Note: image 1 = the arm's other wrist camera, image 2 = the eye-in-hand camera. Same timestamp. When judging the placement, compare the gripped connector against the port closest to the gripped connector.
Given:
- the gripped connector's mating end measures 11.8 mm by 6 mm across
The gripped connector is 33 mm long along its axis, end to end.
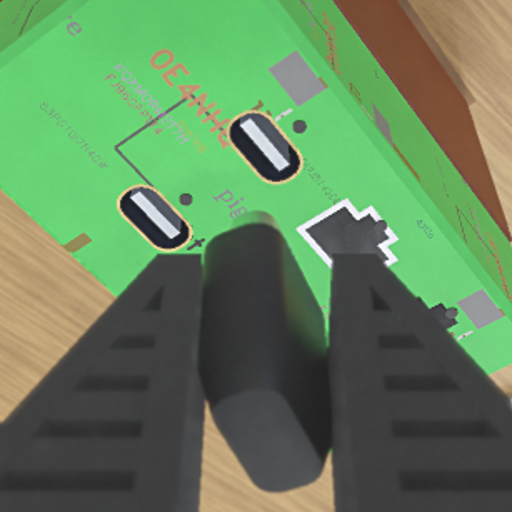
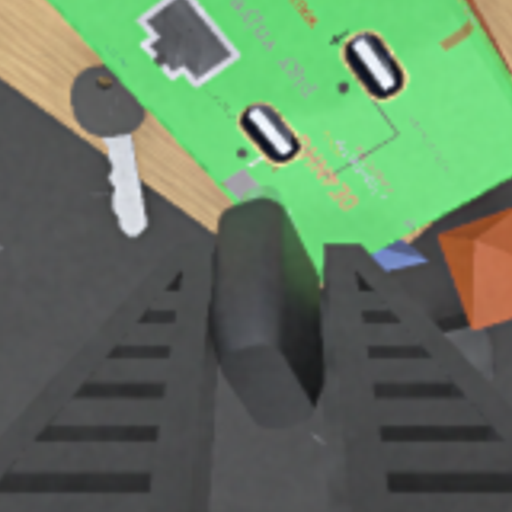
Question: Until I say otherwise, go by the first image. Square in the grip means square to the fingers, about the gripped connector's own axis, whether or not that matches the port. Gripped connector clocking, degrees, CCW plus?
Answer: +23.4°
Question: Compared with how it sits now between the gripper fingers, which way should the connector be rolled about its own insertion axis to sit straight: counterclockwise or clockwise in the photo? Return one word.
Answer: clockwise
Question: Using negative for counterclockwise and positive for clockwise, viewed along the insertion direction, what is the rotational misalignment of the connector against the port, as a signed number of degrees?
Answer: +13.1°
